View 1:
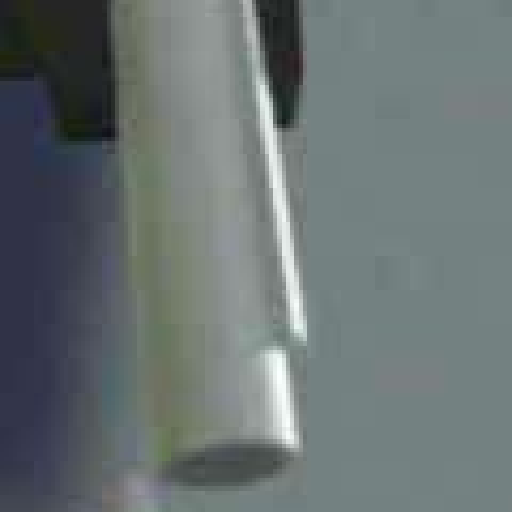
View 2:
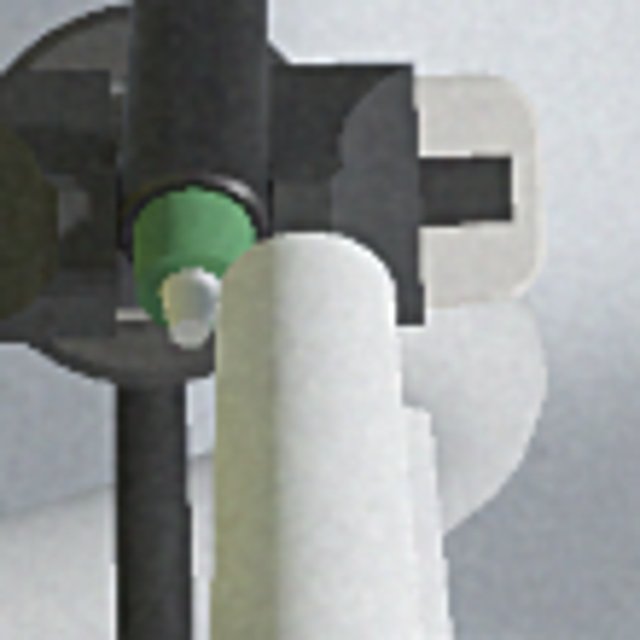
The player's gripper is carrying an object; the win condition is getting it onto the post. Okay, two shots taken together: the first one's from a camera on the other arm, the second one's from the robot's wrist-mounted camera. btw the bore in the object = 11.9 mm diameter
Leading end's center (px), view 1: [225, 466]
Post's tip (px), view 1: [131, 479]
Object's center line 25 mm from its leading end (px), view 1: [198, 241]
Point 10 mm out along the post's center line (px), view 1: [122, 378]
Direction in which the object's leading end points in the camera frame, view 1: [0.10, 0.84, -0.53]
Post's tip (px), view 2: [190, 333]
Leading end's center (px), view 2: [305, 299]
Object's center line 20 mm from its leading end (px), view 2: [310, 474]
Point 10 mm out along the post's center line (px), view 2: [187, 421]
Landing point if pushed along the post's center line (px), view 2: [304, 282]
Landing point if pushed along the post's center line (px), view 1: [228, 486]
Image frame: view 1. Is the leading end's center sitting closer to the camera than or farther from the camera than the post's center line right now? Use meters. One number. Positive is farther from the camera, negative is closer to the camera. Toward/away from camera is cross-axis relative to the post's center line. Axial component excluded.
0.0065
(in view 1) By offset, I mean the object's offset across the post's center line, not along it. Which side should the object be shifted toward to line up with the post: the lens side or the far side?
the lens side
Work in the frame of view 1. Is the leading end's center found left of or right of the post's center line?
Right
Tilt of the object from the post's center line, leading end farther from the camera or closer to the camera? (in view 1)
Closer
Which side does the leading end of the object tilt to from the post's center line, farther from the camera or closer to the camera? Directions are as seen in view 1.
Closer
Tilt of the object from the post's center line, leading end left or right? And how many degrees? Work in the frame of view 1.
0 degrees
